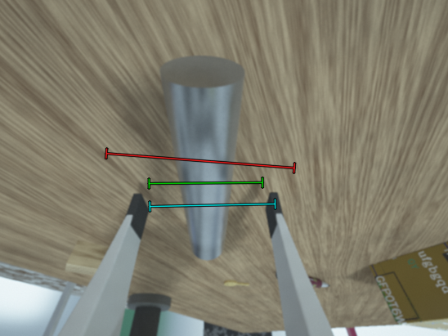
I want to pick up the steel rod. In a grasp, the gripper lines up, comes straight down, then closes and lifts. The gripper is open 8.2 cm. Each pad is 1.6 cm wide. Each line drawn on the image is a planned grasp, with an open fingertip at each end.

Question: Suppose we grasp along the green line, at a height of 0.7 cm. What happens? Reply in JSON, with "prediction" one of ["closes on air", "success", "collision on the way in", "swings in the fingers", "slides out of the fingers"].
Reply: {"prediction": "success"}
